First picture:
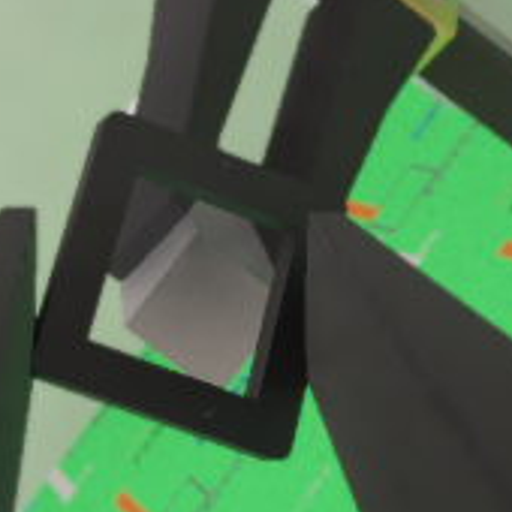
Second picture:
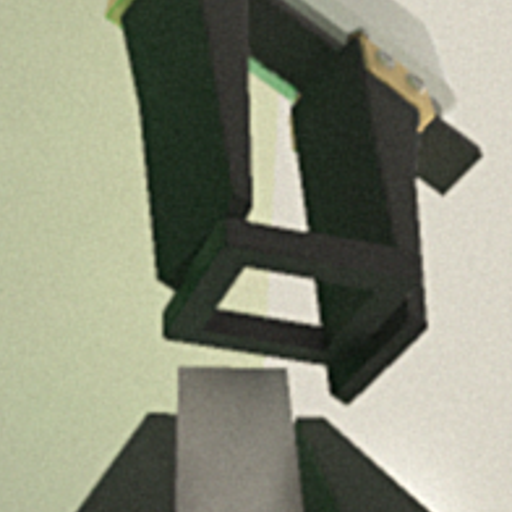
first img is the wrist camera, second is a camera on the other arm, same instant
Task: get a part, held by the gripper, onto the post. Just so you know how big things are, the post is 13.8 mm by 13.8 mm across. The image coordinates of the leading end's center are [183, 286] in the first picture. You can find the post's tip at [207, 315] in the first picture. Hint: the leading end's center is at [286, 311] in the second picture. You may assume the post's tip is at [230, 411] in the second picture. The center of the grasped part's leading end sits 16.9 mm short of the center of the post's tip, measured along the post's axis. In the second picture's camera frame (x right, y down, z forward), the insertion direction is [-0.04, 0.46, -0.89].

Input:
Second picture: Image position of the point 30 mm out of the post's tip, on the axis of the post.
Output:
[225, 284]
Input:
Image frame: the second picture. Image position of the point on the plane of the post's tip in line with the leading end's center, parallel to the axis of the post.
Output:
[294, 386]
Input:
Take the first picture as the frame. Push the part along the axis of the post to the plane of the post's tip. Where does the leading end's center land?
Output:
[174, 246]
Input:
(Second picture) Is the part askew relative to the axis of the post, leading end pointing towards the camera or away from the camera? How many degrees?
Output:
Away, 28°
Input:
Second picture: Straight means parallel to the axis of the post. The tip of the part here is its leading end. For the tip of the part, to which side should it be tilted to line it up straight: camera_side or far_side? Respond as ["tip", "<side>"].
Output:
["tip", "camera_side"]
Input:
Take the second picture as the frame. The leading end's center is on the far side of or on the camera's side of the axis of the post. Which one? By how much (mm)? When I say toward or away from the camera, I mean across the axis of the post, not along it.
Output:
Camera's side, 3 mm
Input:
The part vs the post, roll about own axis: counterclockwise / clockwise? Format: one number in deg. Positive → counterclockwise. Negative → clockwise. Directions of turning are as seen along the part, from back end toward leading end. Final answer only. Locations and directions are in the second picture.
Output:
+17
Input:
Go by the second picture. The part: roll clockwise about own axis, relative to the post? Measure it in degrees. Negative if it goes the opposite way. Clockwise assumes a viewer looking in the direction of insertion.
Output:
-17
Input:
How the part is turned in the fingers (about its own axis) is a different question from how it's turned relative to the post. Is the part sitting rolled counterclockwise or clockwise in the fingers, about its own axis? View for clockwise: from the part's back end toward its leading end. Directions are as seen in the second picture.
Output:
Clockwise
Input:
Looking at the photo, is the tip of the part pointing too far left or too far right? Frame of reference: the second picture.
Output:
It's pointing too far left.
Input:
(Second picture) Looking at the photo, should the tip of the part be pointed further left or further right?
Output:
It should be pointed further right.
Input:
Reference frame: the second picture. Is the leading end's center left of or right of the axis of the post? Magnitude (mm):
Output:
Right, 8 mm
